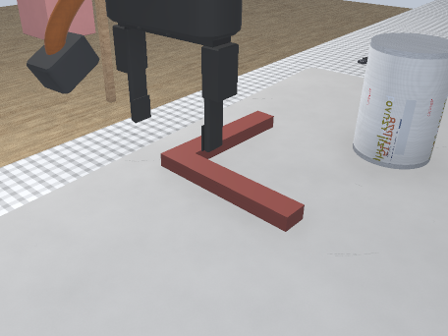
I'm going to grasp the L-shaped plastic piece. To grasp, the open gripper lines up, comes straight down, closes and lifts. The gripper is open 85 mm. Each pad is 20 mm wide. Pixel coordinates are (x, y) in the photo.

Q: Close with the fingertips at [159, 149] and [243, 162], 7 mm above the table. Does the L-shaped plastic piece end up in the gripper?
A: Yes
